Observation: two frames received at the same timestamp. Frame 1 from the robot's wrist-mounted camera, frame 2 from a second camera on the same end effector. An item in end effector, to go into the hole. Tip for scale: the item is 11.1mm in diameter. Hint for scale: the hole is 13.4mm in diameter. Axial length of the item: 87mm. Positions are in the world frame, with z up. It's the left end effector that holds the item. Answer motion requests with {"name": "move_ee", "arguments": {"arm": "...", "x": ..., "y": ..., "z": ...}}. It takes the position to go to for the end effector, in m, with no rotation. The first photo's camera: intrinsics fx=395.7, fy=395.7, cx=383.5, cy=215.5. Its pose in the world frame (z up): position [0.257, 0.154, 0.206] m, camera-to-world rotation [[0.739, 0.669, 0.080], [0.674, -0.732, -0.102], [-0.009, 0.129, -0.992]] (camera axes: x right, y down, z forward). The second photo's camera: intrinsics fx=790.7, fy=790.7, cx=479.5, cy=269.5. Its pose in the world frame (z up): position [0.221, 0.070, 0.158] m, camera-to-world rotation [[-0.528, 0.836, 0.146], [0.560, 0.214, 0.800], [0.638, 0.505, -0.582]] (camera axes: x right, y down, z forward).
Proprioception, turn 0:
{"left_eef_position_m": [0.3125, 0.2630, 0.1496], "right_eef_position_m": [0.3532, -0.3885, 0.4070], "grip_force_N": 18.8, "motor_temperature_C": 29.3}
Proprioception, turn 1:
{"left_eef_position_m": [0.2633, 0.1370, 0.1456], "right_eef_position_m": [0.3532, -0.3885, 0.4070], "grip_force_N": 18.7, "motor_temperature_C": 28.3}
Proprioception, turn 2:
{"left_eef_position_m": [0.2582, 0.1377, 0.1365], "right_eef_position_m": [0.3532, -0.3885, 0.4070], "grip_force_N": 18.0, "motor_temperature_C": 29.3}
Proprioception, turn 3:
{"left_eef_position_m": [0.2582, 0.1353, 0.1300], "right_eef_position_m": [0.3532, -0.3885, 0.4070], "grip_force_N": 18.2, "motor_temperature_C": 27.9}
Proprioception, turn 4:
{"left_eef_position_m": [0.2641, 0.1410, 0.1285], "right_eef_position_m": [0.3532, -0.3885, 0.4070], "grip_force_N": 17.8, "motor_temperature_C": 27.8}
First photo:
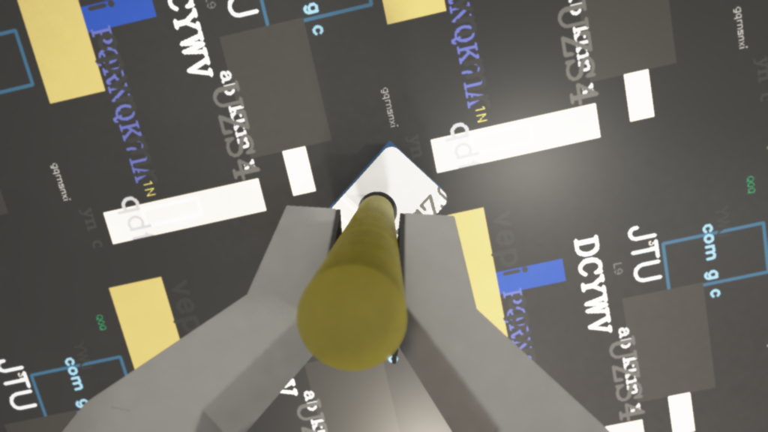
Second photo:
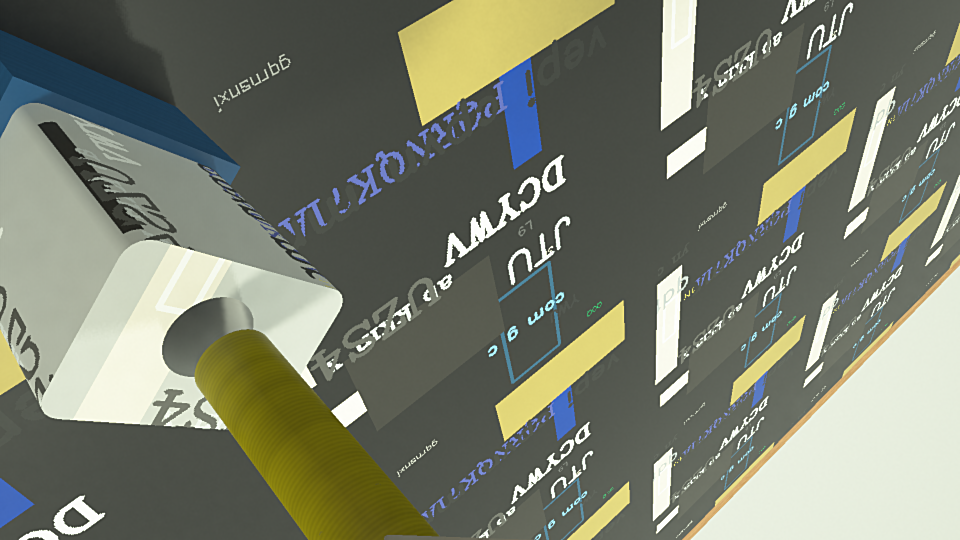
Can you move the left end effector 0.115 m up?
{"name": "move_ee", "arguments": {"arm": "left", "x": 0.2641, "y": 0.1410, "z": 0.2435}}
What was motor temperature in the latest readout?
27.8 C
